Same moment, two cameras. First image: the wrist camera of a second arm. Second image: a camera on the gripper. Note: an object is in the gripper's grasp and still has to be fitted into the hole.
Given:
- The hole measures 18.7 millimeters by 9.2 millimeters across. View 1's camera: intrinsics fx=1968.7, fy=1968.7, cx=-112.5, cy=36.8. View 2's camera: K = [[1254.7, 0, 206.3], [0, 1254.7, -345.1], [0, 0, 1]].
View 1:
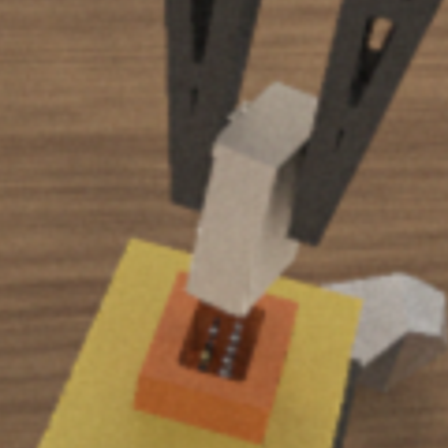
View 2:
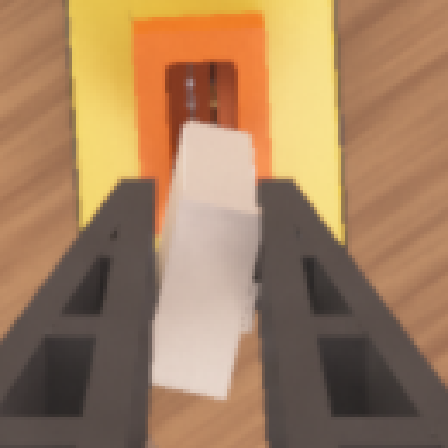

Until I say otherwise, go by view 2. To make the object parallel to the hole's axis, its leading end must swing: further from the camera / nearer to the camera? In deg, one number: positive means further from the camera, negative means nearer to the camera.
-3

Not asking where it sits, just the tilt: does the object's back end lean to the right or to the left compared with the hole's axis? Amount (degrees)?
left, 1°

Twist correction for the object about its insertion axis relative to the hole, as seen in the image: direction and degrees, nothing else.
counterclockwise 15°

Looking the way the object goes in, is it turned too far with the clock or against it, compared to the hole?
With it

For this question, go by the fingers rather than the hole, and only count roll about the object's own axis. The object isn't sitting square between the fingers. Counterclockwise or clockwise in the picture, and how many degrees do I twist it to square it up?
Counterclockwise, 12°

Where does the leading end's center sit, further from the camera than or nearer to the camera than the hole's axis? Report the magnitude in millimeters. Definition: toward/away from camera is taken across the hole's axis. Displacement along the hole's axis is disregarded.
further, 5.0 mm

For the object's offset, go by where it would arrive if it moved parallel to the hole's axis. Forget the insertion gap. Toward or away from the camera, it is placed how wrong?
Too far away from the camera

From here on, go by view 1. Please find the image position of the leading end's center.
(240, 274)

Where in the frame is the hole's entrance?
(222, 336)

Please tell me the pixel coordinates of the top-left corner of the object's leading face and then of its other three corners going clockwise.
(240, 232), (296, 256), (241, 319), (183, 292)

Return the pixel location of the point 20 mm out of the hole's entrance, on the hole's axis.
(248, 210)

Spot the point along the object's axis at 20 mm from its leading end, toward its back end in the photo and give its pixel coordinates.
(269, 151)

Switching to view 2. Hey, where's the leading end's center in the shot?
(203, 197)

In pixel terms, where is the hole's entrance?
(204, 132)

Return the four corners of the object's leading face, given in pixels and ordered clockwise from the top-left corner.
(185, 119), (252, 133), (222, 276), (154, 261)

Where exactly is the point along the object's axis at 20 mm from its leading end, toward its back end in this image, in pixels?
(203, 278)

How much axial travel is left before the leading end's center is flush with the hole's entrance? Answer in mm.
7.1 mm

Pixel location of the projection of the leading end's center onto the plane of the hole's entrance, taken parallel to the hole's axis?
(202, 170)

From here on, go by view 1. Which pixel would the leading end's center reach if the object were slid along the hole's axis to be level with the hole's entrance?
(231, 317)

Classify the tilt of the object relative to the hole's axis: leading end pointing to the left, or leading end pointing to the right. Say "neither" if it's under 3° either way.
neither

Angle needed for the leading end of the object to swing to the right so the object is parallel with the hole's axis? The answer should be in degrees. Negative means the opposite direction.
1

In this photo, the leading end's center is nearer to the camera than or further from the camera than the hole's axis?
further

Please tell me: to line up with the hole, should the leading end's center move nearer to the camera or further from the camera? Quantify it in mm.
nearer, 5.0 mm

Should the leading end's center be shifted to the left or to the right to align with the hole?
left

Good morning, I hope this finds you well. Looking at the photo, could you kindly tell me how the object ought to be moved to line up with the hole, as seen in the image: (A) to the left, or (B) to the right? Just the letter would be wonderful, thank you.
A
